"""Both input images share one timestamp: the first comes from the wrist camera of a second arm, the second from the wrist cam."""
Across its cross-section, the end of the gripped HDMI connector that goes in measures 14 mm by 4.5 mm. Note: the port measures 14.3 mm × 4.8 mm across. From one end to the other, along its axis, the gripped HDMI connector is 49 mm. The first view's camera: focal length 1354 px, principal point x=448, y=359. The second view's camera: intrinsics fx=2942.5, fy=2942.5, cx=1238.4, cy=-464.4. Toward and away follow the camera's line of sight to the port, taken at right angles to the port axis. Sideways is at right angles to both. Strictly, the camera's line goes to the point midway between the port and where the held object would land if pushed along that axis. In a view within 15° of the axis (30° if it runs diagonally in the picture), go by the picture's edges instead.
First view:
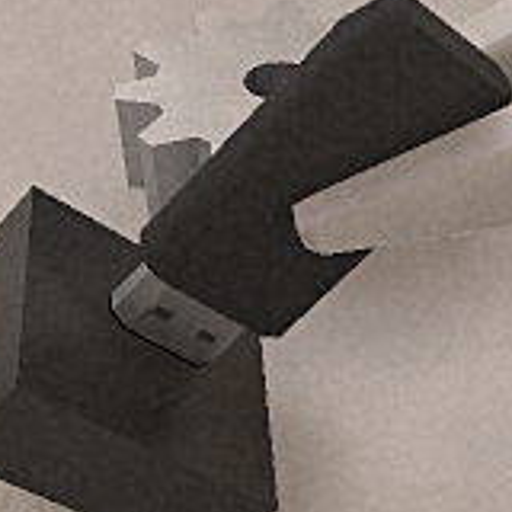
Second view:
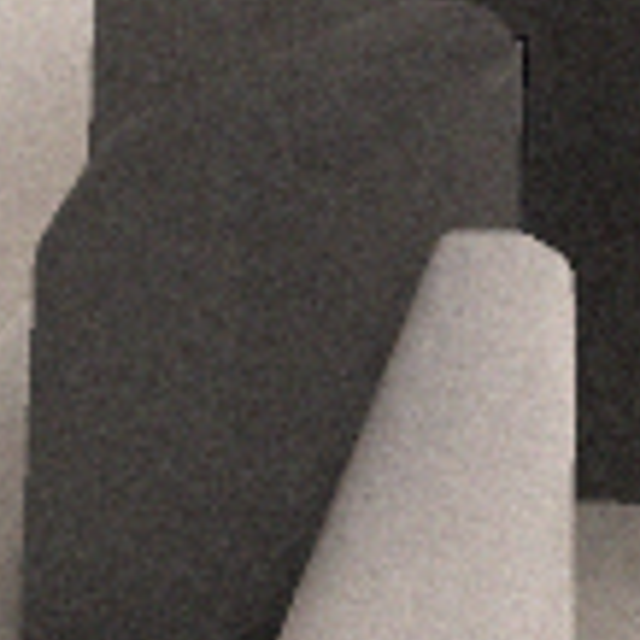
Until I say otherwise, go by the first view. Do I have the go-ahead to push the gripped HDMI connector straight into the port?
Yes. It's lined up and straight, so guide it straight in.
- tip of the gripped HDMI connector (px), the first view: x=162, y=334
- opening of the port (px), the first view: x=160, y=335
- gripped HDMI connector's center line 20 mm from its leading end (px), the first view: x=272, y=225
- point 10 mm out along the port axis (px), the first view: x=214, y=281
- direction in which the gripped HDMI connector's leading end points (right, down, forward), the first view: [-0.69, 0.59, 0.41]
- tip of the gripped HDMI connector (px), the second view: x=474, y=182
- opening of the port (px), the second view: x=475, y=180
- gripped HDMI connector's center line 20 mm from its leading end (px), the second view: x=366, y=265
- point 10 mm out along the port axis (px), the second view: x=426, y=218
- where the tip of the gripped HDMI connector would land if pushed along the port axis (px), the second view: x=475, y=182
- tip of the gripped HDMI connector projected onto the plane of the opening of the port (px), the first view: x=161, y=335
